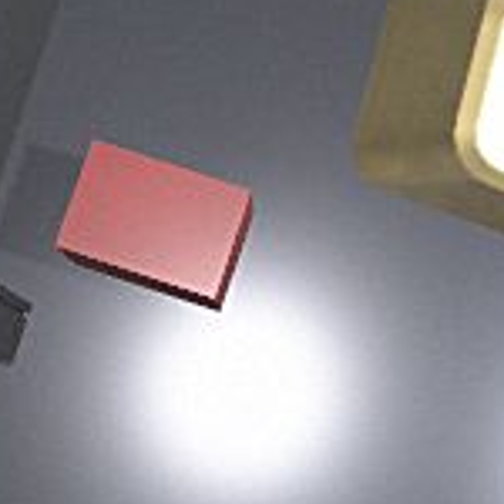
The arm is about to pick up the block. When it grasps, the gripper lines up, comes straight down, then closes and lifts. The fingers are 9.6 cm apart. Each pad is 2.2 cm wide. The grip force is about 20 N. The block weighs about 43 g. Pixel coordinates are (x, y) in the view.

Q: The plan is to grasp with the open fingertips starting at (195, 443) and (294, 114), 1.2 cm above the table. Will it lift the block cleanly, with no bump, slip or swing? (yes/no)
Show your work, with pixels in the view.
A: Way in: clear.
The fingers overlap it by 2.4 cm from their tips.
Width at the pads: 3.0 cm
Once gripped, the pads press on it head-on.
Weight: about 43 g
Center of mass: (159, 229), 2.1 cm horizontally from the middle of where it's gripped
The pads can hold that.
Answer: yes
